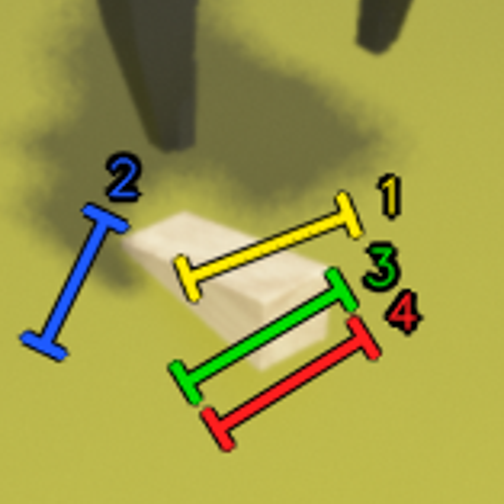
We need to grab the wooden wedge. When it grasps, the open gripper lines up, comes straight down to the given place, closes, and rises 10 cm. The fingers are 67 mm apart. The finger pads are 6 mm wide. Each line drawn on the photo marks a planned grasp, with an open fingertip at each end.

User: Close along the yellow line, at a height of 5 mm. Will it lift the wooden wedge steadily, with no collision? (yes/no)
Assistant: no
